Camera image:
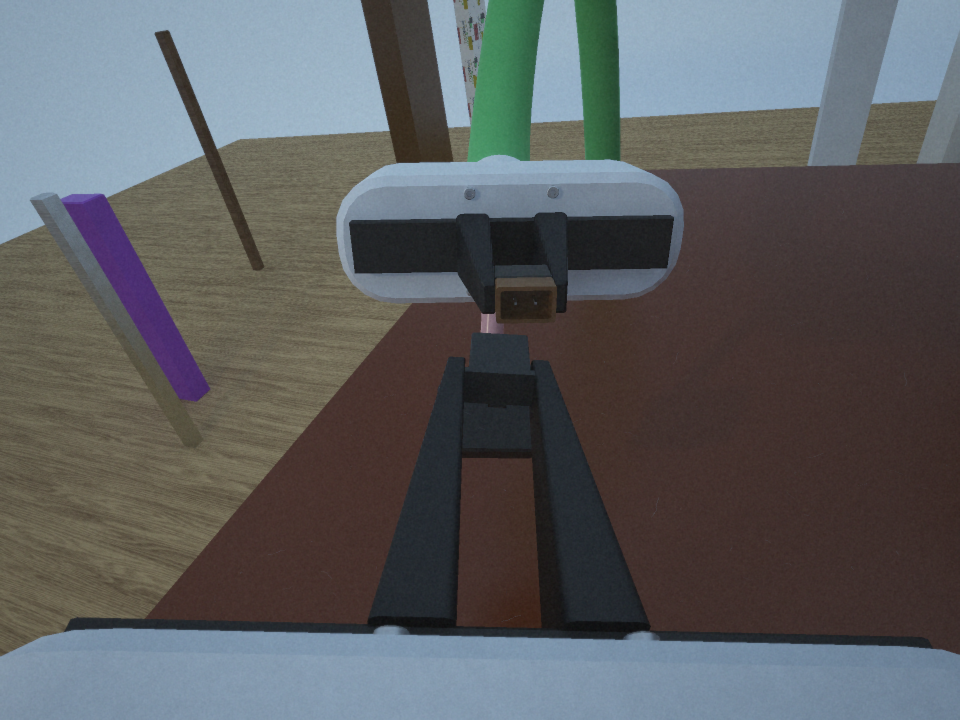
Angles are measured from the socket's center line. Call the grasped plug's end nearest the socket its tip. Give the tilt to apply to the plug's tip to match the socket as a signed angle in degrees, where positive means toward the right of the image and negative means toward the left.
-3°
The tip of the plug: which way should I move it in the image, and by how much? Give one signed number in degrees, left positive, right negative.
3°
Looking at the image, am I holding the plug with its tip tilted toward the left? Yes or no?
No
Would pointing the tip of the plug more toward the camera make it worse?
Yes
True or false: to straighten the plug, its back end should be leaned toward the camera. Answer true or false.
true
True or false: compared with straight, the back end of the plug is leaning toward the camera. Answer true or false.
false
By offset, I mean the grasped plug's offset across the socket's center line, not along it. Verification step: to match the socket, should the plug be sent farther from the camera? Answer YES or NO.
NO
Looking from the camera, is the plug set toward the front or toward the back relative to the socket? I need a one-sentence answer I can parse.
It is set toward the back.
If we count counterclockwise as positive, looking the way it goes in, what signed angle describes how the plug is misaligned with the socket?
-4°
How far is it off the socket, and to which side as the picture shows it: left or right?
9.6 mm to the left
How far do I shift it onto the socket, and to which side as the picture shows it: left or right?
9.6 mm to the right
